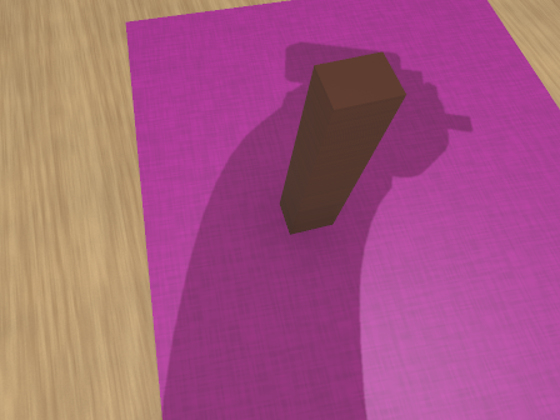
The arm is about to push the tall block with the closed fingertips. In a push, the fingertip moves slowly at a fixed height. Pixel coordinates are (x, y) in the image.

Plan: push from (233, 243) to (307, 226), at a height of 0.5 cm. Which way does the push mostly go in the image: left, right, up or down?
right

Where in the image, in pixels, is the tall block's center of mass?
(325, 163)

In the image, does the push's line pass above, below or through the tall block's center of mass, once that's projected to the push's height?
Below it

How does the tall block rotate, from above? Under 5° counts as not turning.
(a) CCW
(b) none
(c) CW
a
